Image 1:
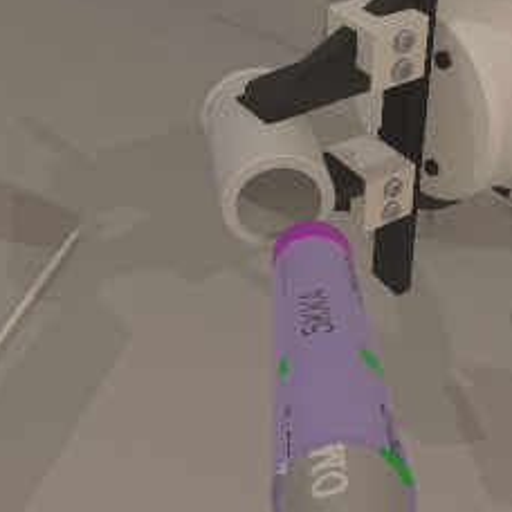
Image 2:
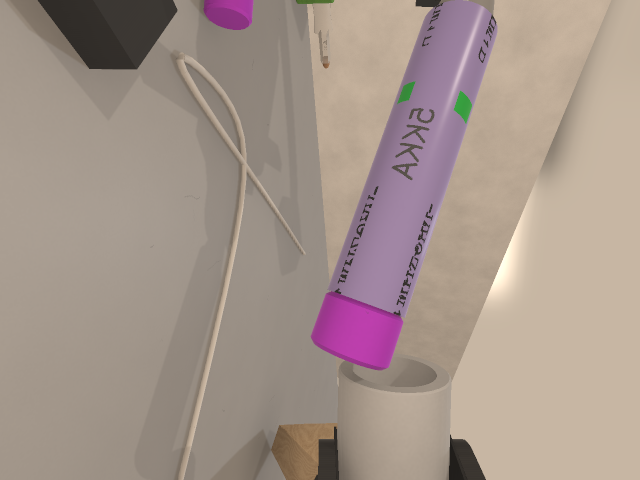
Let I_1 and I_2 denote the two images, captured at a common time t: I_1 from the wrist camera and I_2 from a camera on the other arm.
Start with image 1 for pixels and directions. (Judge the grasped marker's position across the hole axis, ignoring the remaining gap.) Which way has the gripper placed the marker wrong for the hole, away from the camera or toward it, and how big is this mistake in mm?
Away from the camera, 13 mm.

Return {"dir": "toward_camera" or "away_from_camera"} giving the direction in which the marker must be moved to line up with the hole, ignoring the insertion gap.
{"dir": "toward_camera"}

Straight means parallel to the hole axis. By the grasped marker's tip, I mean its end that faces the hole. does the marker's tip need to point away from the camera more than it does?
no

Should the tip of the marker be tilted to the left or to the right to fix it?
The tip should be tilted to the left.

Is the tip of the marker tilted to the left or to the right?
The tip is tilted to the right.

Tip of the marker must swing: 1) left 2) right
1

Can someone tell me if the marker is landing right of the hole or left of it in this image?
It's landing right of it.

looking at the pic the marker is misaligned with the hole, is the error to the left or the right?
to the right
